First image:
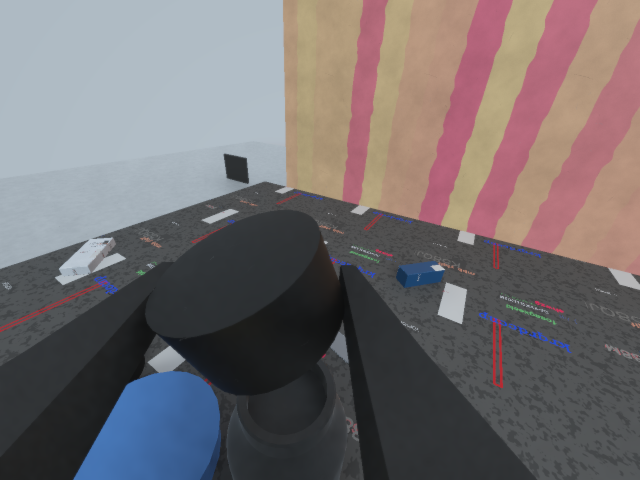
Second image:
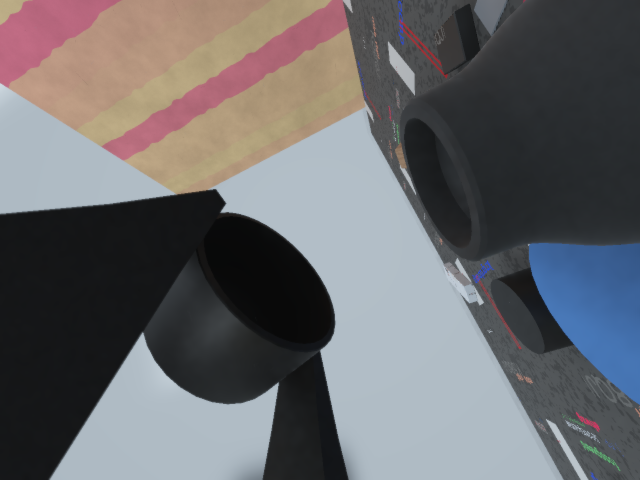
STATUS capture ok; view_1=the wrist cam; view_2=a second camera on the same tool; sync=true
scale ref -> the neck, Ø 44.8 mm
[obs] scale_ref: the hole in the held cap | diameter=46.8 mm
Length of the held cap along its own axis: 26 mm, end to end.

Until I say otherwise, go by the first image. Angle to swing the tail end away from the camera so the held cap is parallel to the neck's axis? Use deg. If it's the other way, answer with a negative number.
1
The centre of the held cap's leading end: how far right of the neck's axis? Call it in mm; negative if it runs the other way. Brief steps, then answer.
Leading end at [272, 315], neck at [287, 388]
Gap along the axis ≈ 50.4 mm
Pushed straight on, it lands at [278, 397]
Its miss has a component of 9.7 px left
Scale that way ≈ 2.27 px/mm
Offset = 9.7 / 2.27 = 4.3 mm
=> -4.3
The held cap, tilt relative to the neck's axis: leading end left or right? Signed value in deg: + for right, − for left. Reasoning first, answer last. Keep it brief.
Leading end at [272, 315]
20 mm back along its center line: [245, 273]
If it were straight, that would be at [269, 268]
The difference has a component of 24.4 px left
At about 3.43 px/mm, that's 24.4 / 3.43 = 7.1 mm
Its tail end leans asin(7.1 / 20) = 21° that way, so its leading end points right
=> 21
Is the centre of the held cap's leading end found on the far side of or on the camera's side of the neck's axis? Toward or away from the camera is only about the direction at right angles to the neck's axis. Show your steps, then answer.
The first image: leading end at [272, 315], neck at [287, 388]
The second image: leading end at [276, 272], neck at [432, 185]
Let g be the gap along the axis, d the offset away from the first image's camera, and s the offset to the right in the first image
s ≈ -4.3 mm
In the first image it looks 21.8 mm out along the axis: 0.49 g + 0.87 d + 0.03 s = 21.8
In the second image it looks 48.0 mm out along the axis: 0.96 g + 0.25 d - 0.09 s = 48.0
Solving: g = 50.4 mm, d = -3.2 mm
=> camera's side
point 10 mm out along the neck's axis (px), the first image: [286, 374]
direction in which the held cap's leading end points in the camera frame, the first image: [0.31, 0.78, 0.54]
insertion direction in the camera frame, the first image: [-0.04, 0.86, 0.50]
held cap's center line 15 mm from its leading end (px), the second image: [247, 301]
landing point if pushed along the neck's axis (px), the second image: [442, 203]
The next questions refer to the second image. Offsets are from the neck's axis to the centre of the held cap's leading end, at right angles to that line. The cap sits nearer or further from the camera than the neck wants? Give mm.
Nearer, 1.6 mm.
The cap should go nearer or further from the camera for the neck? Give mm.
Further, 1.6 mm.
